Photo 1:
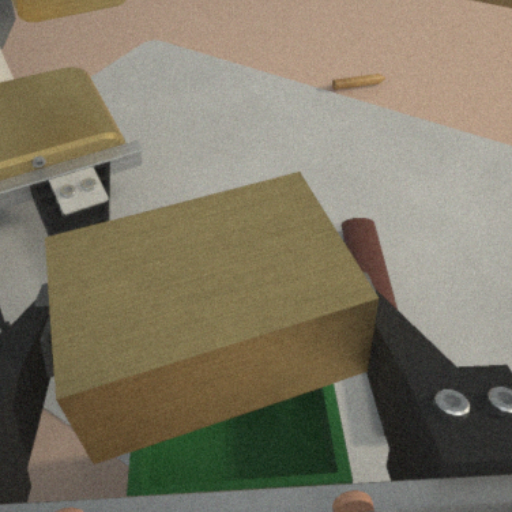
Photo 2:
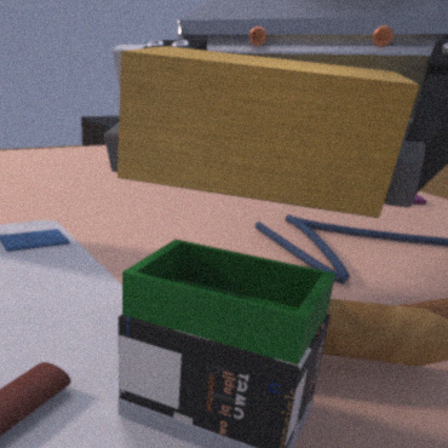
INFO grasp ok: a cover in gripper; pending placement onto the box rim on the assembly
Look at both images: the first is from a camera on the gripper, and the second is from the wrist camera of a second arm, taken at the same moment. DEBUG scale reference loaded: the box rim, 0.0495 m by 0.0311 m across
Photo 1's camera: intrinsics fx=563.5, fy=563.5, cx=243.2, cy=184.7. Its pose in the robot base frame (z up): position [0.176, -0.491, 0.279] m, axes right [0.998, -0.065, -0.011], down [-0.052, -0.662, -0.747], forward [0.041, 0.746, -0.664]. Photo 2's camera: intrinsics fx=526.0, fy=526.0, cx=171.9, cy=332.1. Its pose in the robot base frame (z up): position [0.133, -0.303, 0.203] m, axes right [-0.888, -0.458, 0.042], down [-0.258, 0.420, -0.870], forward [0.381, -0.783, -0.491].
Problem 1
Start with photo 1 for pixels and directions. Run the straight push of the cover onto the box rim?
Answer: No. Tilt the cover's top 3.0° right, pivoting on its leading end. Twist it 14.0° clockwise, as seen from its top. Shift the cover 4.3 mm right and 4.9 mm toward the camera. Then push it straight on.
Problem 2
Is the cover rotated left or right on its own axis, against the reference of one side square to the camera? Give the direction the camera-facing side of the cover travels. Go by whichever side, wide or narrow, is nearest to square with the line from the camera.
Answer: right
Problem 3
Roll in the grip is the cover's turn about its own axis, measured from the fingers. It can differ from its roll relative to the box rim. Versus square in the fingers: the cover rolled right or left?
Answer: right
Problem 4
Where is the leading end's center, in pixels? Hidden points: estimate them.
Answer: (212, 339)
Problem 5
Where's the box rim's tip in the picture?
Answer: (236, 419)
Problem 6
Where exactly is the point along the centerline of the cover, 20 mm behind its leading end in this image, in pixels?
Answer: (201, 279)
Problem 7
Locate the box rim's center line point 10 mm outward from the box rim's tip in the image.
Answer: (235, 398)
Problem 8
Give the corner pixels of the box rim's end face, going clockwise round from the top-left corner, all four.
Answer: (137, 367), (328, 354), (353, 480), (126, 497)
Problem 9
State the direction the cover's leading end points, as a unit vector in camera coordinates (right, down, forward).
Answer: [0.06, 0.74, 0.66]
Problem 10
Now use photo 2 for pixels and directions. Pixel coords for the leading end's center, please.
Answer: (252, 177)
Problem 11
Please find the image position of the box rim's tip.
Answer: (231, 272)
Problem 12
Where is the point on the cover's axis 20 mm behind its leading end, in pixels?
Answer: (267, 83)
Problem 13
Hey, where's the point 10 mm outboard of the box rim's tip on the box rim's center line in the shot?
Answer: (234, 236)
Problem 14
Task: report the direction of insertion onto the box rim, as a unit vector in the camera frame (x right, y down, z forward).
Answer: [-0.04, 0.87, 0.49]
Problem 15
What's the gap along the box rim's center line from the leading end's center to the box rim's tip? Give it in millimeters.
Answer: 26.8 mm
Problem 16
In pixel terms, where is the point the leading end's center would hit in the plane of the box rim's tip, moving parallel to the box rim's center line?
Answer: (240, 282)
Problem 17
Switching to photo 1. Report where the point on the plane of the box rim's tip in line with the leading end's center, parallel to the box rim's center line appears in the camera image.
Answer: (217, 401)
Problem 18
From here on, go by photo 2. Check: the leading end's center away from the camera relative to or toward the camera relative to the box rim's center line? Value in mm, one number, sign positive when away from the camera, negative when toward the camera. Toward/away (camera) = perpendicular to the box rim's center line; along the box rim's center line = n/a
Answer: -6.0
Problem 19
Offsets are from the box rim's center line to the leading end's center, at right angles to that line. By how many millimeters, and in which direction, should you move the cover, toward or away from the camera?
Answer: 6.0 mm away from the camera
